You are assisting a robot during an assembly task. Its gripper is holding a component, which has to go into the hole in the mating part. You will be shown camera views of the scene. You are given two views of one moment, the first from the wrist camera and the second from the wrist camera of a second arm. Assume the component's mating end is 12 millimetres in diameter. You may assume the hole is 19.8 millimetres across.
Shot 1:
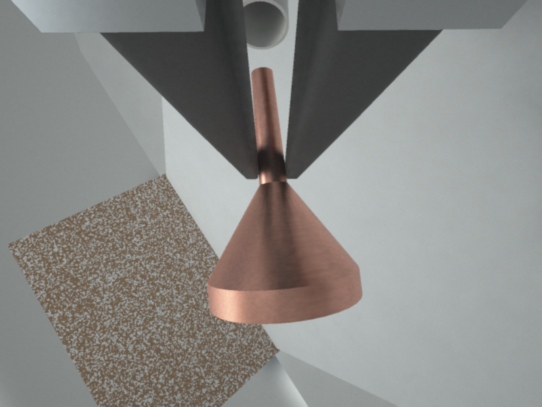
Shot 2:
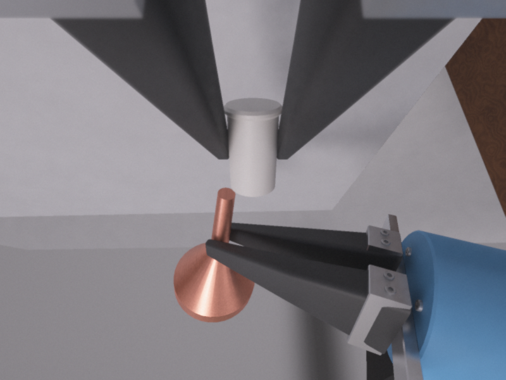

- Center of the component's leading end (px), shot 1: (261, 73)
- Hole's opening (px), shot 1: (260, 26)
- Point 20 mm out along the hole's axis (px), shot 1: (260, 67)
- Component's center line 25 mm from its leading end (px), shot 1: (267, 128)
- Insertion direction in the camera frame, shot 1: [0.00, -0.96, 0.29]
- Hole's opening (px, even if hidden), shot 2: (253, 184)
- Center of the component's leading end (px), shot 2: (226, 193)
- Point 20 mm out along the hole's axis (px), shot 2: (253, 215)
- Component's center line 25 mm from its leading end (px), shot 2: (222, 223)
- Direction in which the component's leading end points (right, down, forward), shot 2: [0.17, -0.73, -0.66]
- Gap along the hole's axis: 9.0 mm
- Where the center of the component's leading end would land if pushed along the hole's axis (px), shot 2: (225, 179)
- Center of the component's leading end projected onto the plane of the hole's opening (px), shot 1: (262, 57)
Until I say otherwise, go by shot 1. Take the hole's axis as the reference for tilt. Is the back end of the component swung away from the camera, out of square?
Yes
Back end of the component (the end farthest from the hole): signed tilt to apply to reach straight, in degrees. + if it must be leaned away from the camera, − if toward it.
-12°
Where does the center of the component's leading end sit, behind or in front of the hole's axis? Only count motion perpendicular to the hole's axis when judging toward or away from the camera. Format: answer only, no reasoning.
Behind
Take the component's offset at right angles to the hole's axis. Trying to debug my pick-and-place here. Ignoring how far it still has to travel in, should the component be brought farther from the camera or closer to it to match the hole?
Closer
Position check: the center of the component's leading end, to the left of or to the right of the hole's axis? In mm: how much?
0.6 mm right
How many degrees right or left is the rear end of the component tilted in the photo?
6° right.
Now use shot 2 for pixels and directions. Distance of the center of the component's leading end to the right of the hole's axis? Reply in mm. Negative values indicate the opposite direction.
-13.8
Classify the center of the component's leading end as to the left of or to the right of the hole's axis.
Left
